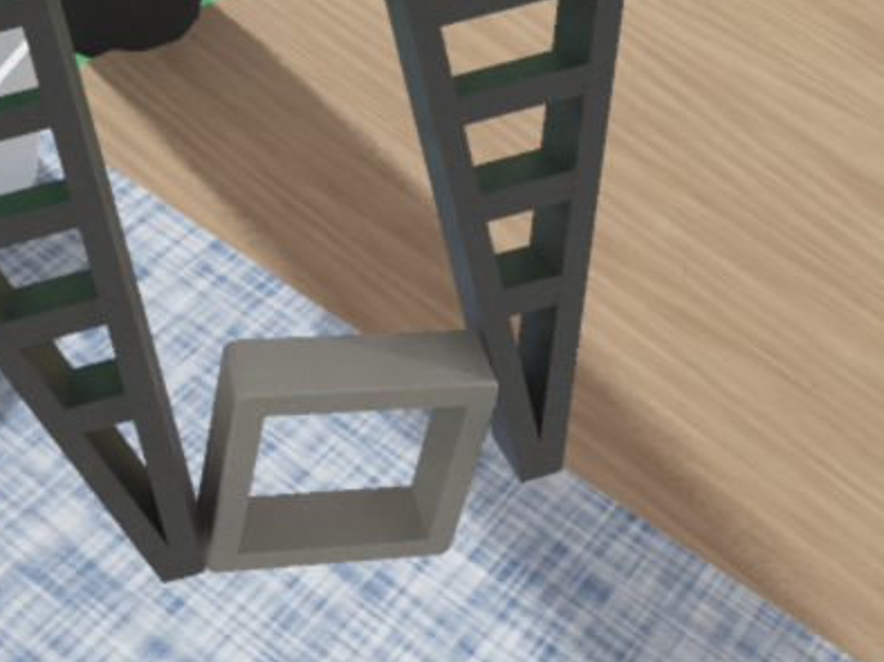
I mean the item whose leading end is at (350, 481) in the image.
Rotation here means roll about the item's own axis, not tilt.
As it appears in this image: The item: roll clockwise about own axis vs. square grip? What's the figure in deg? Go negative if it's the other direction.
+18.5
